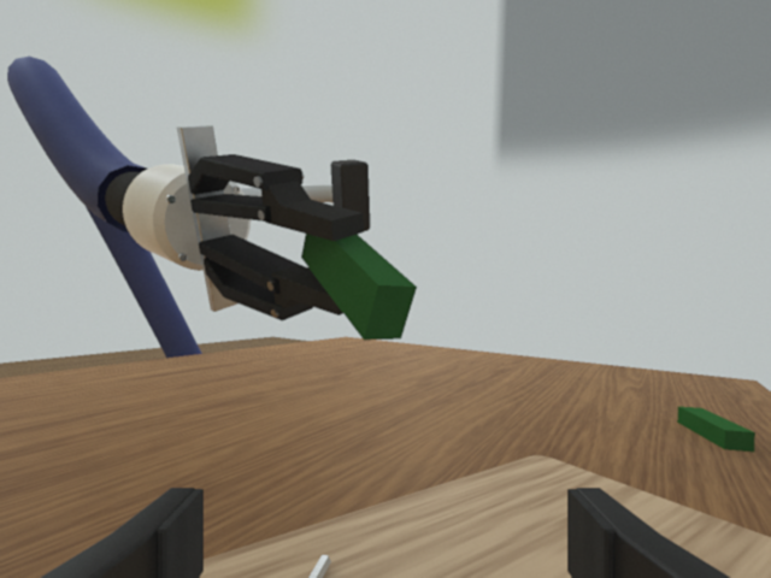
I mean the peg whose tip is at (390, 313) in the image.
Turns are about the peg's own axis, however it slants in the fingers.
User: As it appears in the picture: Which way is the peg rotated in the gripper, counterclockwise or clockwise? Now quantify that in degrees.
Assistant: clockwise, 14°

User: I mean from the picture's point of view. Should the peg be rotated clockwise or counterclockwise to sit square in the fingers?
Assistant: counterclockwise

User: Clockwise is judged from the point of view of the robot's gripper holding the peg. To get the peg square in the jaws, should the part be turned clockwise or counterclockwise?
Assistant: clockwise
